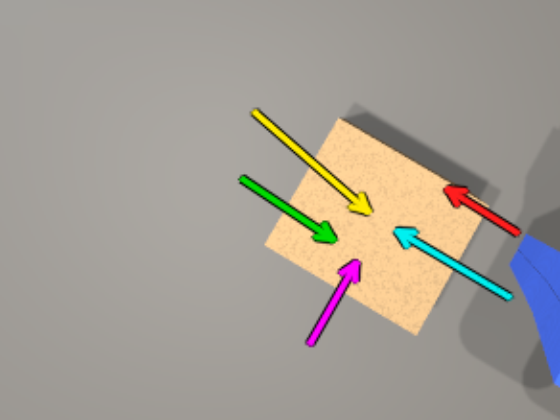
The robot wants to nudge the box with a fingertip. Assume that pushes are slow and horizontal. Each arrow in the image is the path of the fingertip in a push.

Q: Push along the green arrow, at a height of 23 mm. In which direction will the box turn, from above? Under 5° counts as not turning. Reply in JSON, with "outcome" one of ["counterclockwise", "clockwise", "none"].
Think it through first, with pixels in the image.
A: The push goes from (242, 179) to (332, 239).
In the image, it goes mostly right.
The center of mass is at (377, 218).
The push's line passes below the center of mass.
Pushing right, below the center of mass, turns it counterclockwise.
Answer: {"outcome": "counterclockwise"}
